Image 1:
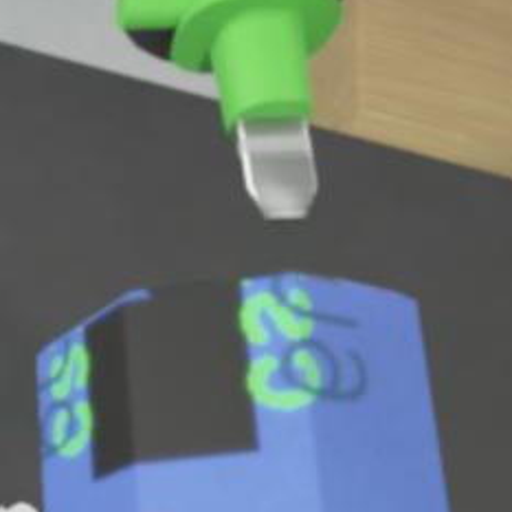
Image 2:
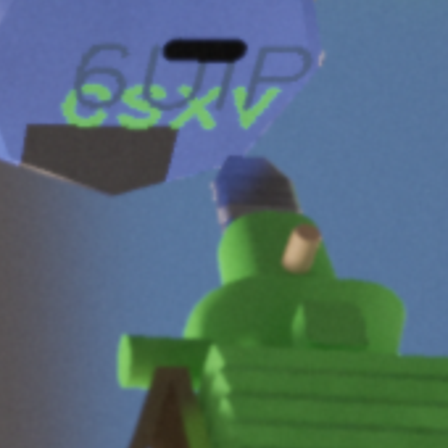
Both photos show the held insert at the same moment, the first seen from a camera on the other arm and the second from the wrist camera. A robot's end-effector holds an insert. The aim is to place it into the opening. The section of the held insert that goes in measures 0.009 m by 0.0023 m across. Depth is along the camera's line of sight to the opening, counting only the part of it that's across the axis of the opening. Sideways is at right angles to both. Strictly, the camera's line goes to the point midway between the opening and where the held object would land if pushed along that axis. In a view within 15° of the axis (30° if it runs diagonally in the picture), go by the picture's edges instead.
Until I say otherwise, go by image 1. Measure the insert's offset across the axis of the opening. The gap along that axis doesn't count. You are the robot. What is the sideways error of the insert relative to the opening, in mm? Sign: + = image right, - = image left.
+3.8 mm
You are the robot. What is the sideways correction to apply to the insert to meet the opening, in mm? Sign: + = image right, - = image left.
-3.8 mm
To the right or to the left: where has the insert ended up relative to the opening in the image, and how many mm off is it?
To the right, 3.8 mm
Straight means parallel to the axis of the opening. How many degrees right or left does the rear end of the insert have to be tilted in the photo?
2° right.
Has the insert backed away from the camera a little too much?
No
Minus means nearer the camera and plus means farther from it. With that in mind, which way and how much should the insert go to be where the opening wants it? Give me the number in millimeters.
+2.3 mm
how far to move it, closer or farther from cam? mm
farther, 2.3 mm
